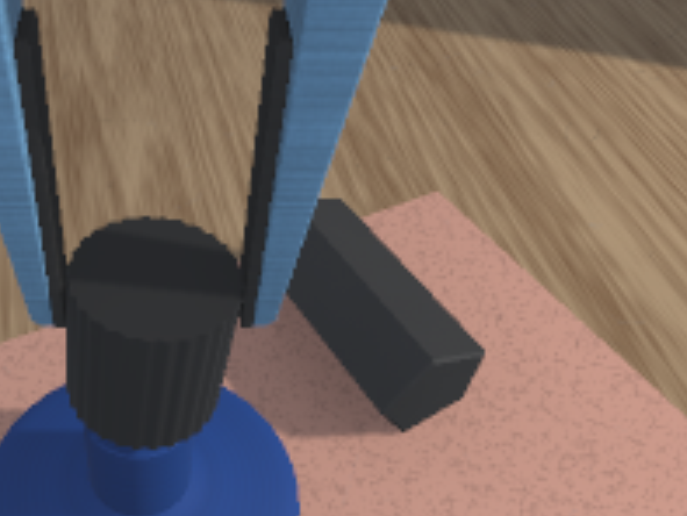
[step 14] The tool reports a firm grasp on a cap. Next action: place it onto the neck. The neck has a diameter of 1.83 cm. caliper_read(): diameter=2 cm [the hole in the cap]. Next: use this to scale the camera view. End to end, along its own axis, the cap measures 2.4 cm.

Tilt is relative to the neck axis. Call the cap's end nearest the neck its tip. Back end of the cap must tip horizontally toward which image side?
Left
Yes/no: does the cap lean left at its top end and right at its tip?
no
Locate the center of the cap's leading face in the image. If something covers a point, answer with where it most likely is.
(143, 386)
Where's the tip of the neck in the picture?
(138, 408)
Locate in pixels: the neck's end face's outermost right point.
(195, 407)
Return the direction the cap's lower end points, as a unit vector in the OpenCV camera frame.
[-0.08, 0.64, 0.76]
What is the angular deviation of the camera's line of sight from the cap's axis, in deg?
38°
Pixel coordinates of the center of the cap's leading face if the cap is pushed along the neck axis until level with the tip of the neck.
(143, 408)
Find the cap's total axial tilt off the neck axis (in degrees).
5°
